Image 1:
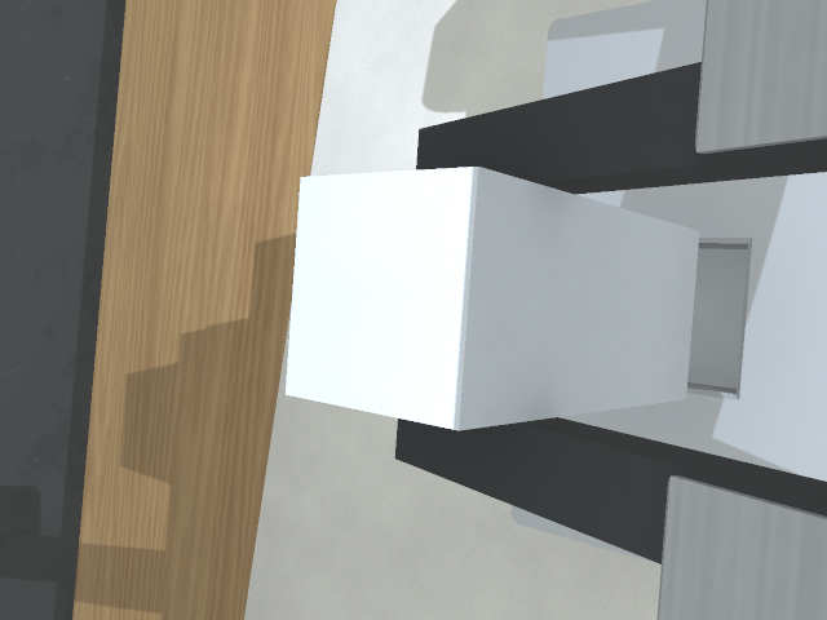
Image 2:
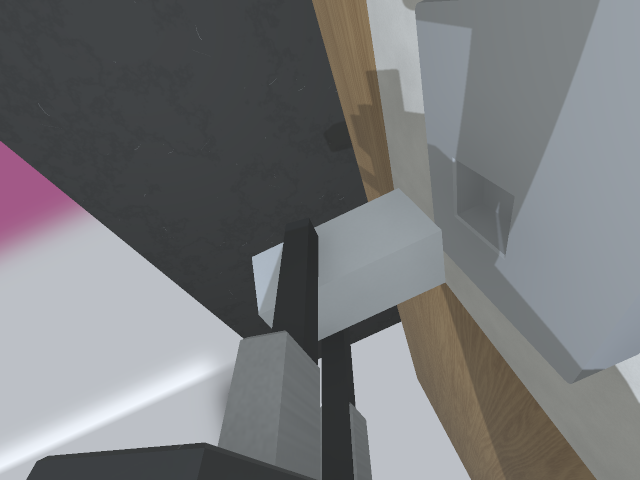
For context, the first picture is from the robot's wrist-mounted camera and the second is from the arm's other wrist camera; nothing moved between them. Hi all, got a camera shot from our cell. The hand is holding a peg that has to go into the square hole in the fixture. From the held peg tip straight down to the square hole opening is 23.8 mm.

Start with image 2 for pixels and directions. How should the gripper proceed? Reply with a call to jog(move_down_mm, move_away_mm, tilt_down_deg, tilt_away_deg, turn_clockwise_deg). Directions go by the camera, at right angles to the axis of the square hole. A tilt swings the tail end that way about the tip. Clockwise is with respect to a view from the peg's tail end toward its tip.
jog(-0.1, 0.0, 0, 0, 0)

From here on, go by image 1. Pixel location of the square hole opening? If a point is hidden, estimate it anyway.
[667, 313]

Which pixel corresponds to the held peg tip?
[614, 309]

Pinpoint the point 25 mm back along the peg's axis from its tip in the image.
[542, 304]

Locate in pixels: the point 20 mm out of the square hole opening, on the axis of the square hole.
[623, 309]

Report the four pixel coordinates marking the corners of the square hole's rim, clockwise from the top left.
[607, 241], [746, 243], [734, 394], [596, 375]

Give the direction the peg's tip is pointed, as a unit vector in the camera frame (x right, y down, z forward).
[0.65, 0.03, 0.76]

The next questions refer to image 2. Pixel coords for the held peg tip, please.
[421, 234]

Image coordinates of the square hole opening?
[478, 208]

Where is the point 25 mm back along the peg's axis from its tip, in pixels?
[363, 261]

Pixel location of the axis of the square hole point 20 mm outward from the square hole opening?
[430, 230]

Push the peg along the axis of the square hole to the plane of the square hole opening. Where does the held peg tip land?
[478, 208]

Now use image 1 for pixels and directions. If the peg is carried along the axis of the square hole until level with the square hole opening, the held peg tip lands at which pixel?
[667, 313]

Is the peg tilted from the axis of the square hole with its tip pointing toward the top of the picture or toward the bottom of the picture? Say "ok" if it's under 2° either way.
ok
